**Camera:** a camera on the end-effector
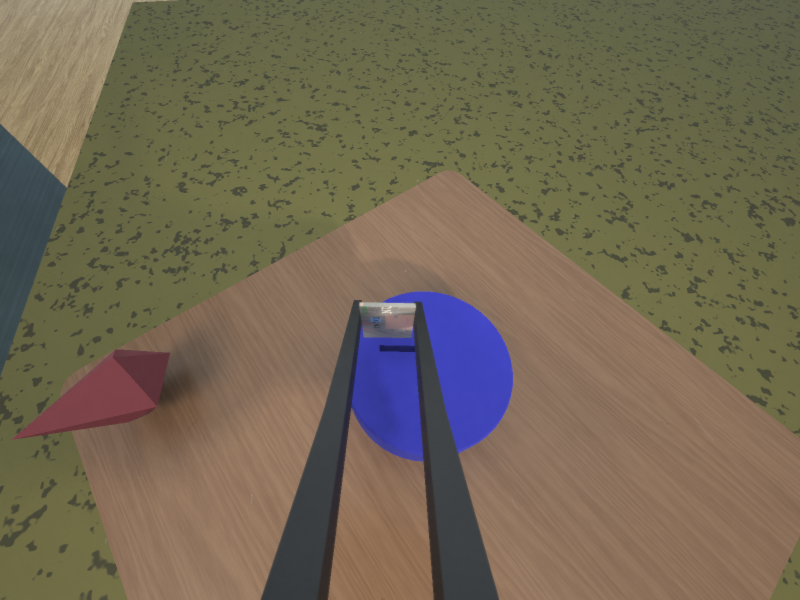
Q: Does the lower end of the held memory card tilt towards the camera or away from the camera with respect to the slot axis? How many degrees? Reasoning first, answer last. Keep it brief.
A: Lower end at (387, 335)
30 mm back along its center line: (387, 306)
If it were straight, that would be at (388, 307)
The difference has a component of 0.2 px away from the camera
At about 2.03 px/mm, that's 0.2 / 2.03 = 0.1 mm
Its top leans asin(0.1 / 30) = 0° that way
Answer: 0°
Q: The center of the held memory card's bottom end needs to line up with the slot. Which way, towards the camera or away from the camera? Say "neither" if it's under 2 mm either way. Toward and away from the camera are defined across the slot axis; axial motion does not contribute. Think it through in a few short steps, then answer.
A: Lower end at (387, 335), slot at (403, 348)
Gap along the axis ≈ 8.9 mm
Pushed straight in, it lands at (387, 342)
Its miss has a component of 4.6 px away from the camera
Scale that way ≈ 1.75 px/mm
Offset = 4.6 / 1.75 = 2.6 mm
Answer: towards
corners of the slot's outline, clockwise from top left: (379, 345), (427, 346), (427, 352), (379, 351)
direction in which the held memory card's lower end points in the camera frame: [-0.03, 0.50, 0.87]
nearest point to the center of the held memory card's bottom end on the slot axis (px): (404, 342)
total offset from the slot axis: 9.1 mm
